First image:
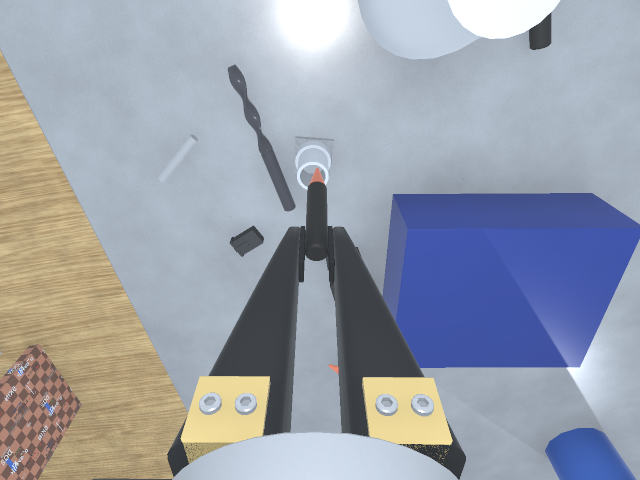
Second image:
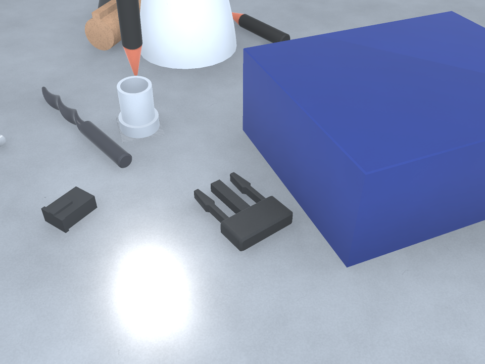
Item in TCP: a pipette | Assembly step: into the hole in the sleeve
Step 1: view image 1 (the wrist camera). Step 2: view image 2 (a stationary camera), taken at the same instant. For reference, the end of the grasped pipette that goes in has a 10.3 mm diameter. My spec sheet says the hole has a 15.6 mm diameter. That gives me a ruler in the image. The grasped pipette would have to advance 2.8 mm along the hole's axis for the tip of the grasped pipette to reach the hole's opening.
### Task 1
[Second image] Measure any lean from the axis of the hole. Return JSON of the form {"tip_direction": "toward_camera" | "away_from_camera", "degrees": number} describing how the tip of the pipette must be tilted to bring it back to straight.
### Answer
{"tip_direction": "toward_camera", "degrees": 7}
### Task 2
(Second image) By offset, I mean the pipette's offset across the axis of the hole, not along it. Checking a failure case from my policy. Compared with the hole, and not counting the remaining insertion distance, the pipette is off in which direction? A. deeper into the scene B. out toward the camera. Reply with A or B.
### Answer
A
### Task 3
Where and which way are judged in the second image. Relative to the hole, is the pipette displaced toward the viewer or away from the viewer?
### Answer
Away from the viewer
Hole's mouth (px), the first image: [312, 176]
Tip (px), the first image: [317, 169]
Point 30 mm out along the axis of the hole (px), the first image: [312, 201]
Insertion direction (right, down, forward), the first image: [0.01, -0.58, 0.82]
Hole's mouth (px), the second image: [134, 85]
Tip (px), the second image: [135, 74]
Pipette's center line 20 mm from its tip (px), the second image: [132, 44]
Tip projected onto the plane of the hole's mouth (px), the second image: [136, 78]
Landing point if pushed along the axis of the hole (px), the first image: [317, 167]
